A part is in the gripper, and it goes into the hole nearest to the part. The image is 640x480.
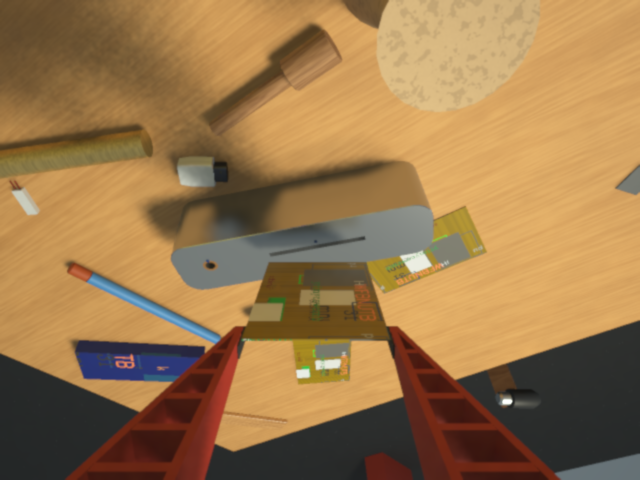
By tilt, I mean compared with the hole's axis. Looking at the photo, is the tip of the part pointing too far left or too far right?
It's pointing too far right.
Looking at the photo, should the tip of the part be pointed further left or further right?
It should be pointed further left.
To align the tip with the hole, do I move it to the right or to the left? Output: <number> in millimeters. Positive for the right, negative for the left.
0.5
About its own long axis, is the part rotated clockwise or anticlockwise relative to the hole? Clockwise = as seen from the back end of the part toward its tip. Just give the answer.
clockwise
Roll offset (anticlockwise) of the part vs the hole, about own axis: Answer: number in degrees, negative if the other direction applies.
-12
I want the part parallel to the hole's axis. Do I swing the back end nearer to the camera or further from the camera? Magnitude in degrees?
further, 29°
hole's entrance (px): [317, 246]
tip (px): [317, 262]
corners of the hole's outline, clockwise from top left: [269, 253], [364, 236], [365, 239], [270, 256]
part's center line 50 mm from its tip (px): [316, 299]
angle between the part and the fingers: 0°
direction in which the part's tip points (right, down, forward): [0.00, -0.28, 0.96]
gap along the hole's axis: 13.3 mm
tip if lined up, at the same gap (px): [318, 263]
